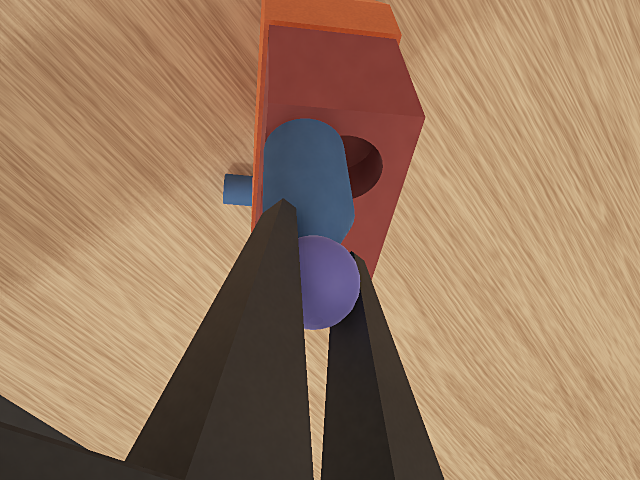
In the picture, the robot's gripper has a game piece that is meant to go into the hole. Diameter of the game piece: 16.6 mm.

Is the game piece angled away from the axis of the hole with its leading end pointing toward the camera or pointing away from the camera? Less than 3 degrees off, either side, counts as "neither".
neither
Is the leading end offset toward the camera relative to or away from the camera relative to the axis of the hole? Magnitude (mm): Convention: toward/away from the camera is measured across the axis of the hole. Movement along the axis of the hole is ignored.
Toward, 5.9 mm
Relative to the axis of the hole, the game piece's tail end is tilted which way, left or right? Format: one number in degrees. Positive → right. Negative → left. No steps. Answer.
0
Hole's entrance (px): (342,169)
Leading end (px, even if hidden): (304,151)
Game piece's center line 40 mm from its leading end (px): (315,309)
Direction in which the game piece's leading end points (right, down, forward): [-0.06, -0.72, 0.70]
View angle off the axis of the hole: 39 degrees
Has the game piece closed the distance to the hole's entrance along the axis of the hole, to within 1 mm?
Yes
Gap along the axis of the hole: 0.2 mm
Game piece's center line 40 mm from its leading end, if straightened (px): (315,309)
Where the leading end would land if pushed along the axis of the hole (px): (303,151)
